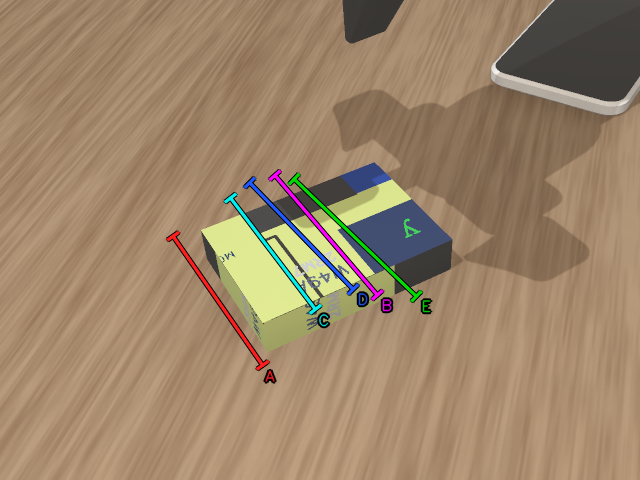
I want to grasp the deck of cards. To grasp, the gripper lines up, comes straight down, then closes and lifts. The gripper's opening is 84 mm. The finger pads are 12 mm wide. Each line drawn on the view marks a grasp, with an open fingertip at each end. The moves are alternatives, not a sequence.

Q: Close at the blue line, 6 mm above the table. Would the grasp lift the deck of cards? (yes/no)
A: no

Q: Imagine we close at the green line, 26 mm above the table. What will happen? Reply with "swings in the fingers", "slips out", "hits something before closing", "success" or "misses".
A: misses
